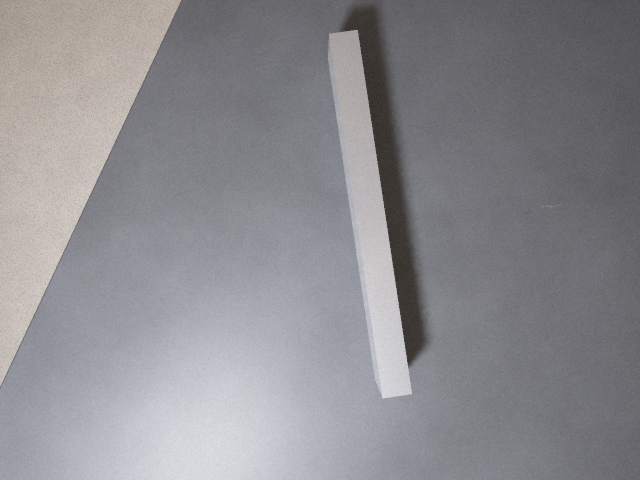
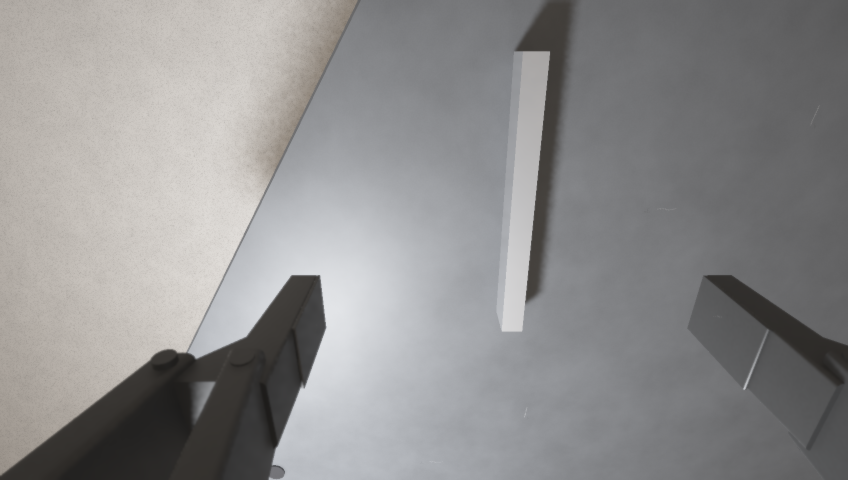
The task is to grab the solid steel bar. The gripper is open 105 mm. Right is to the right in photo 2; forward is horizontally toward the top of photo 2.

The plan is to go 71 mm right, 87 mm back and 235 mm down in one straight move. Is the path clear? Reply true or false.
false
